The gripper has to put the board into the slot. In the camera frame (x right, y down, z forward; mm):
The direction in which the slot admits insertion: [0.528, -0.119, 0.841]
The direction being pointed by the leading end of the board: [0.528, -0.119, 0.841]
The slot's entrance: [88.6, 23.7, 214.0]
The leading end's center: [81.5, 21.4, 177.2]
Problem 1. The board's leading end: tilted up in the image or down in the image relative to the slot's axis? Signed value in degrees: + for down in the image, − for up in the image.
0
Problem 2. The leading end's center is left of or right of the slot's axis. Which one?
right
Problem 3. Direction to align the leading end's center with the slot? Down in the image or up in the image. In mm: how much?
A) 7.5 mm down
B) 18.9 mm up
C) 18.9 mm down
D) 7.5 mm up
A
